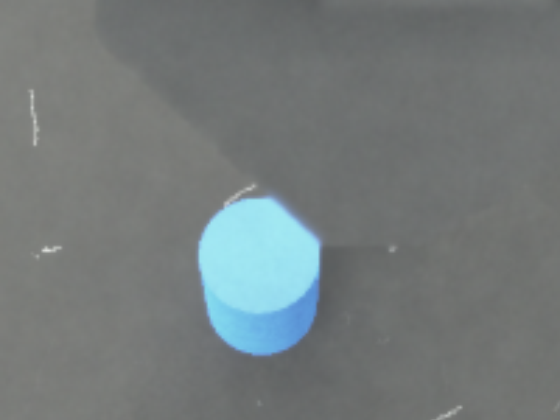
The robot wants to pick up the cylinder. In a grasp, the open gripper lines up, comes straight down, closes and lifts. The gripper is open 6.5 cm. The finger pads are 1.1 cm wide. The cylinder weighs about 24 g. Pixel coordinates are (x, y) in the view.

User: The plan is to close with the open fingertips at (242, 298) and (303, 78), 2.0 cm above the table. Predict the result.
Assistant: A finger hits the cylinder on the way in.
